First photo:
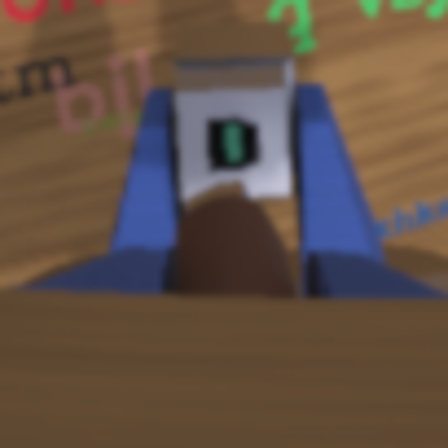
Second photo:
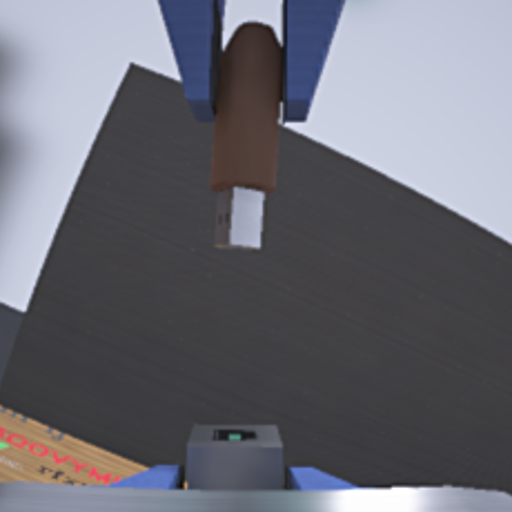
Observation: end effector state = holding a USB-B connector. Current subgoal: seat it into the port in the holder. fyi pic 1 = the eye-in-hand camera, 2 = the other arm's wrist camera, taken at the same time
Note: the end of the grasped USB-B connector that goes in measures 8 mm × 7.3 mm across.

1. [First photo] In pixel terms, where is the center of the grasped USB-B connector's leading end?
(227, 209)

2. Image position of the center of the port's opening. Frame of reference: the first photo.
(233, 144)

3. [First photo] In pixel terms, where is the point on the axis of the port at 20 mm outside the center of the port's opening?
(231, 190)

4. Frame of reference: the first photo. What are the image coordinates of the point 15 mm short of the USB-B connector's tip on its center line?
(231, 257)

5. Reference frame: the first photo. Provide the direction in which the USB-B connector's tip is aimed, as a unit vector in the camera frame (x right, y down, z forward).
[-0.05, -0.22, 0.97]

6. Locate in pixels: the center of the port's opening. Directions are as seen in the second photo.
(235, 435)

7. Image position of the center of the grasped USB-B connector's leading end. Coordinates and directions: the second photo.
(237, 248)

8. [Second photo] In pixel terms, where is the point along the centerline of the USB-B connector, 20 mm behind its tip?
(244, 154)

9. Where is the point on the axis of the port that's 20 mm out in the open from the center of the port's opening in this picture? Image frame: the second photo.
(236, 336)

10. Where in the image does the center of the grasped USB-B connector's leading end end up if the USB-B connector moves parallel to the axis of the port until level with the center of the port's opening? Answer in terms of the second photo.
(235, 430)

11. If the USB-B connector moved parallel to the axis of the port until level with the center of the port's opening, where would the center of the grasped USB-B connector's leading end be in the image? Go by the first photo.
(232, 118)

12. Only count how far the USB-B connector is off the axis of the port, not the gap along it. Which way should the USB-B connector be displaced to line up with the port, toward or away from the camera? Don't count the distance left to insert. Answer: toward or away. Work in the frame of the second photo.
toward

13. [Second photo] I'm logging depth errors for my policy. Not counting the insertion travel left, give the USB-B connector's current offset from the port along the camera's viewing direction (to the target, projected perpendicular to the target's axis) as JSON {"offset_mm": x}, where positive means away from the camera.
{"offset_mm": 4.6}

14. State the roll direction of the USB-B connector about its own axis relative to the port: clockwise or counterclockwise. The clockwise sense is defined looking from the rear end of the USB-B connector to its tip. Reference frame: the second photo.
Counterclockwise

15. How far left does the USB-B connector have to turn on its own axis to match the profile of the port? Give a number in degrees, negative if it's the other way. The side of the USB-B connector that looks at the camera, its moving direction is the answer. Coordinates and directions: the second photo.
+25

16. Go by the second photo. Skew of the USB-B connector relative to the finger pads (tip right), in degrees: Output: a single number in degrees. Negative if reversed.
-3

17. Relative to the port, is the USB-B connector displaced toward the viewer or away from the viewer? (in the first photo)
Toward the viewer
